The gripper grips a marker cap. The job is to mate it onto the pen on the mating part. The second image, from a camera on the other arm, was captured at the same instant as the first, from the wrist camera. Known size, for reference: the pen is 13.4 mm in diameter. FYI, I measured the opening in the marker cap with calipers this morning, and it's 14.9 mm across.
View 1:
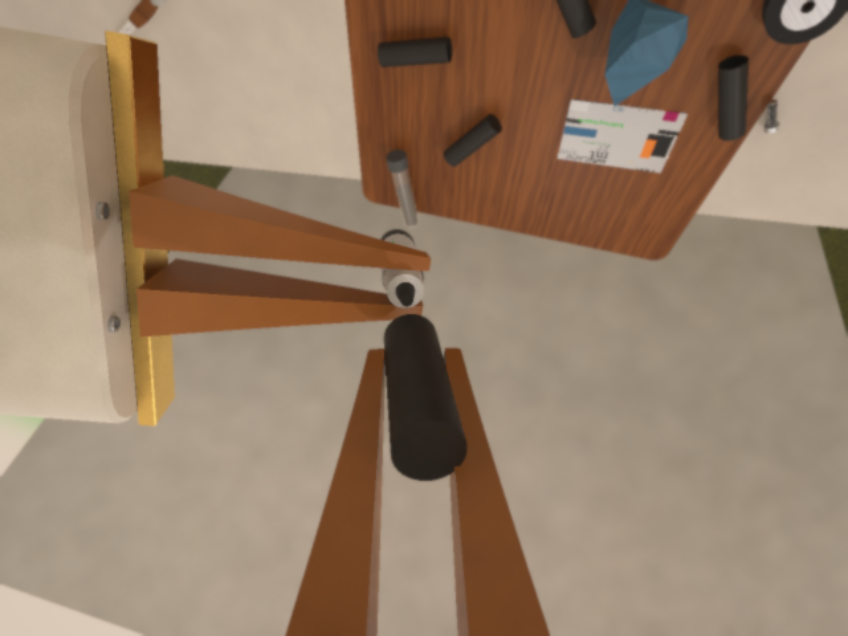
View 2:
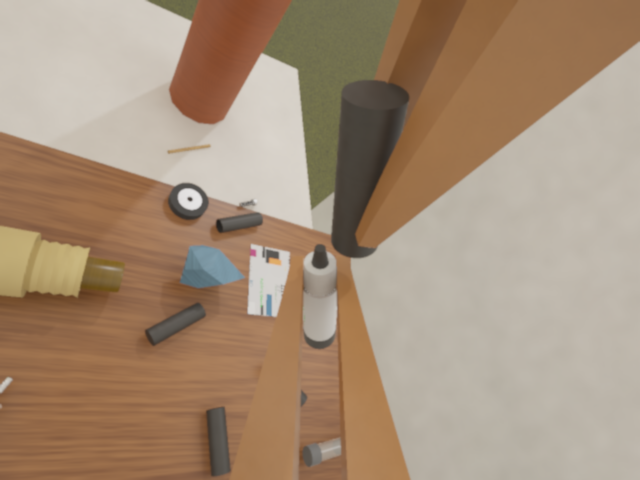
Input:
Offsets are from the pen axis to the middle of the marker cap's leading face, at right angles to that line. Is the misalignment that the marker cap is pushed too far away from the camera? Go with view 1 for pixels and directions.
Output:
Yes

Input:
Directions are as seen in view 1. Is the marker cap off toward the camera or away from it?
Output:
away

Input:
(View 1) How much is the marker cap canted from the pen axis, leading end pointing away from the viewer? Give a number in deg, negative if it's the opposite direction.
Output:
-1

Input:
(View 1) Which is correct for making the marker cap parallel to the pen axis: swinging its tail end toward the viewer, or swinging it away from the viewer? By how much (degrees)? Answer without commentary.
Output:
Toward, 1°
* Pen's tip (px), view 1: (407, 300)
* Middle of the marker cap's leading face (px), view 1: (410, 337)
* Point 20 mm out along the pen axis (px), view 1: (412, 327)
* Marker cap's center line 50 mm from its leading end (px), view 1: (426, 438)
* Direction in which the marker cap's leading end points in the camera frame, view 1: [-0.10, -0.43, 0.89]
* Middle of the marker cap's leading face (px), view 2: (354, 241)
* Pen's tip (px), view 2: (320, 247)
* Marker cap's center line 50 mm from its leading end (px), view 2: (372, 111)
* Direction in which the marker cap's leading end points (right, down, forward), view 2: [-0.03, 0.70, 0.72]
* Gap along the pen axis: 0.06 cm
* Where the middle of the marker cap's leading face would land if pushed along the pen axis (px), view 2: (354, 242)
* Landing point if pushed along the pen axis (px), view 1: (410, 336)

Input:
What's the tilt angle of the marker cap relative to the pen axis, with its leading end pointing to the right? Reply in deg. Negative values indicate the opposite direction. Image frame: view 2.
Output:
-1

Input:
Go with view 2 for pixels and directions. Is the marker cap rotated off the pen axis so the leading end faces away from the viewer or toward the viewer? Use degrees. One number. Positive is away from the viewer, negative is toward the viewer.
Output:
0
